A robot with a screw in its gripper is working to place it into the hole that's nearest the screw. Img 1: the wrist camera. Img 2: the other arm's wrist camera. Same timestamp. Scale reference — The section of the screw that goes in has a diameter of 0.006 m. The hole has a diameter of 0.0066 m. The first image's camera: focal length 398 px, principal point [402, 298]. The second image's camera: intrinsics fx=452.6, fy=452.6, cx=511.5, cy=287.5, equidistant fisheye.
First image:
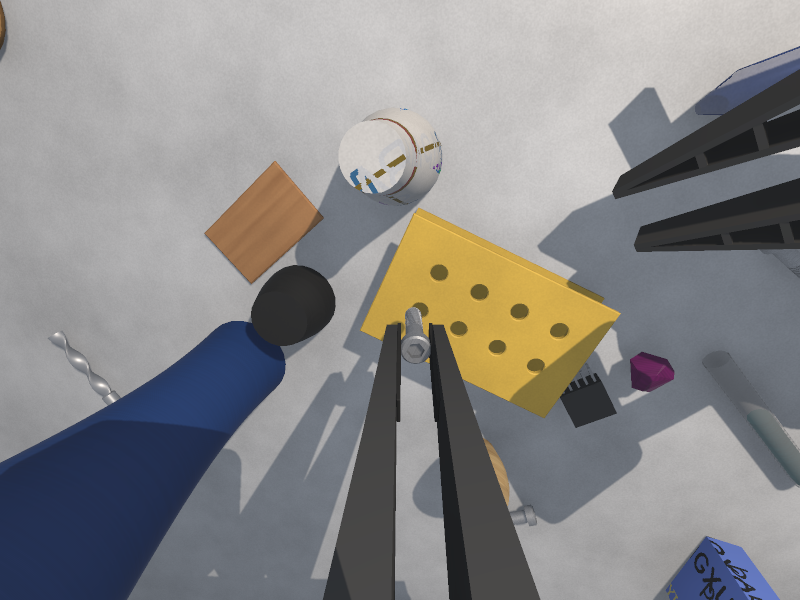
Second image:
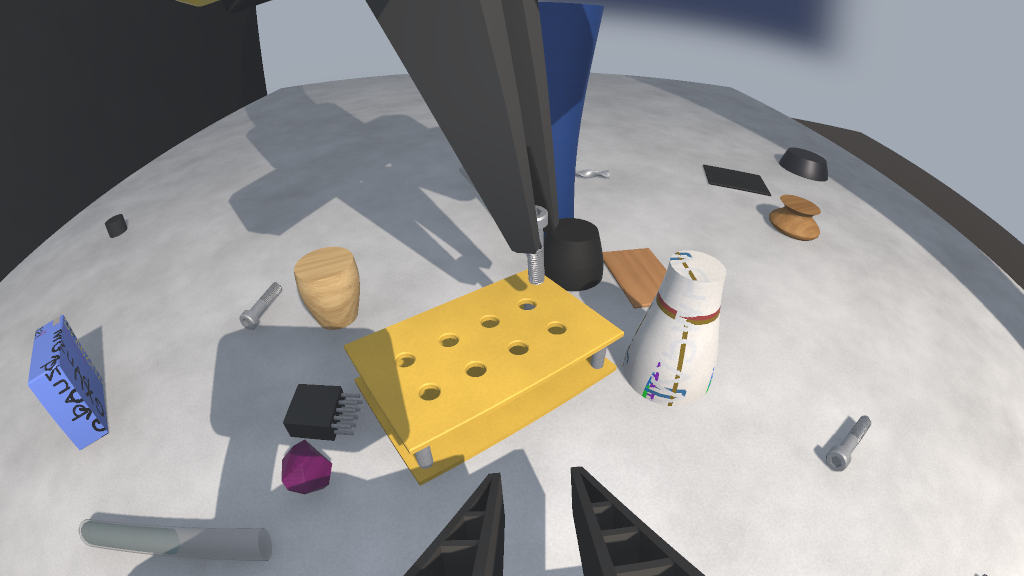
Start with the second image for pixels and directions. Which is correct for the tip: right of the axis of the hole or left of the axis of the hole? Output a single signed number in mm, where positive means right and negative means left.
3
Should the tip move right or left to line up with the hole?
Left
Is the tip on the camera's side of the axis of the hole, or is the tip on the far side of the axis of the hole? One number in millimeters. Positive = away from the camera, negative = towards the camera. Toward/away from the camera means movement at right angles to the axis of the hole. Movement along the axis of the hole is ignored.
0
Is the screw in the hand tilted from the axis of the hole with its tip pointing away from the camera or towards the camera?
Away
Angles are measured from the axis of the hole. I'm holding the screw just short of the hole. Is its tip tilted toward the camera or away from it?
Away from the camera.
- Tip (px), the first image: [413, 314]
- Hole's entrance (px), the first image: [419, 311]
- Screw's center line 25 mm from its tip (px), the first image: [415, 344]
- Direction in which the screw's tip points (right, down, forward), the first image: [0.00, -0.33, 0.94]
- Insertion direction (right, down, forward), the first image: [0.13, -0.32, 0.94]
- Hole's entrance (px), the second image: [527, 304]
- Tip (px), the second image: [536, 279]
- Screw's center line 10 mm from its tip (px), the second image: [535, 258]
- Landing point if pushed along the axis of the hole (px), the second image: [535, 304]
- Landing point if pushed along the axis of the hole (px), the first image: [416, 303]
